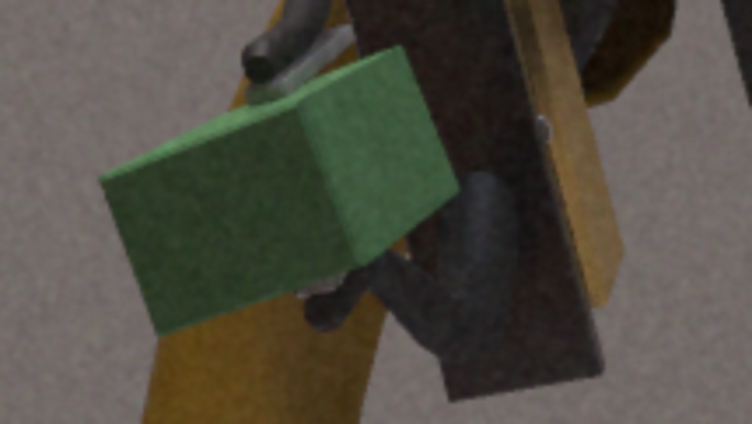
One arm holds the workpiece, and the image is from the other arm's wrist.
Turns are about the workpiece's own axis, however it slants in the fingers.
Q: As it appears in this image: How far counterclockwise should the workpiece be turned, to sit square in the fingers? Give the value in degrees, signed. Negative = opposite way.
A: -9
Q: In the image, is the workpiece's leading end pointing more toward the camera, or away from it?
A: Toward
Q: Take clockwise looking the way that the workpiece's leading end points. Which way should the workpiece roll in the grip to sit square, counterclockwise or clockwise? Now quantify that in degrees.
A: 9° counterclockwise
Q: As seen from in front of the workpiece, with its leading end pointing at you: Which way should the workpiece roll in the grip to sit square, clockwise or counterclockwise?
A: Clockwise
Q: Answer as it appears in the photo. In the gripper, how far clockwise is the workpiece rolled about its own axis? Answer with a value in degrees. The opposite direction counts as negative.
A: -9
